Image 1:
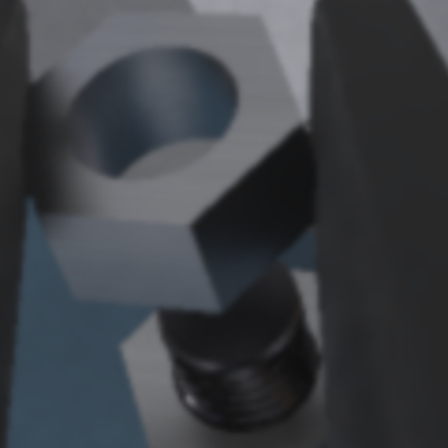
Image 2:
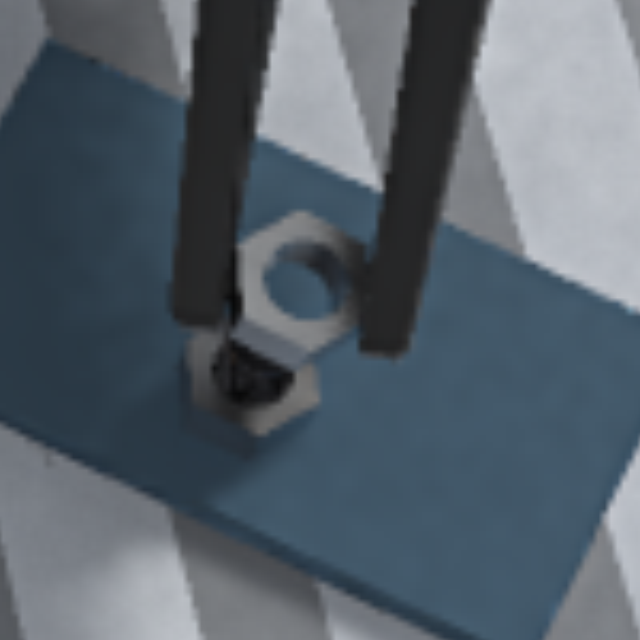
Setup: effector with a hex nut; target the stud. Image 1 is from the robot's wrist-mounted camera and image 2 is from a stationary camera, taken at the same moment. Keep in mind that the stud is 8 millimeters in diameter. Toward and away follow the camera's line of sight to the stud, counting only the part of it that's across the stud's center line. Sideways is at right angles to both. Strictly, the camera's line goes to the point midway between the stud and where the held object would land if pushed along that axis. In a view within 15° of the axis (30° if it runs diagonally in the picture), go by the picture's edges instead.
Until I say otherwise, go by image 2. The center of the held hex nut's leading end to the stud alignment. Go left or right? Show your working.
Bottom at [289, 302], stud at [265, 341]
Gap along the axis ≈ 9.7 mm
Pushed straight on, it lands at [271, 344]
Its miss has a component of 6.4 px right
Scale that way ≈ 10.04 px/mm
Offset = 6.4 / 10.04 = 0.6 mm
Answer: Left
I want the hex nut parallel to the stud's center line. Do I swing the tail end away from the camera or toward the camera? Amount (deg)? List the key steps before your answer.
If it were straight, the hex nut would be seen about 29° from end-on
It's seen about 23° from end-on
Its tail end leans 29 - 23 = 6° toward the camera, so its bottom points away from the camera
Answer: Away, 6°
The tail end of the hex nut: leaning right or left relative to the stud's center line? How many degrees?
Right, 6°
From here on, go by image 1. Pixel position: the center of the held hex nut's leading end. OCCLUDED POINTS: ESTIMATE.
[186, 203]
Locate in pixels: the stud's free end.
[227, 304]
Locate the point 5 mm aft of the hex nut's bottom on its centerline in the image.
[160, 136]
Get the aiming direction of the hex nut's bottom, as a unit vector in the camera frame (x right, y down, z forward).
[0.24, 0.65, 0.72]
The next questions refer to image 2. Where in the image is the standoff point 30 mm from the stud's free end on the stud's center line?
[323, 203]
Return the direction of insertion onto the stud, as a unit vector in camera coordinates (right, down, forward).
[0.03, 0.41, 0.91]
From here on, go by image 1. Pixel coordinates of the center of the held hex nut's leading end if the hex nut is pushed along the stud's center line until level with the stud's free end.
[216, 302]
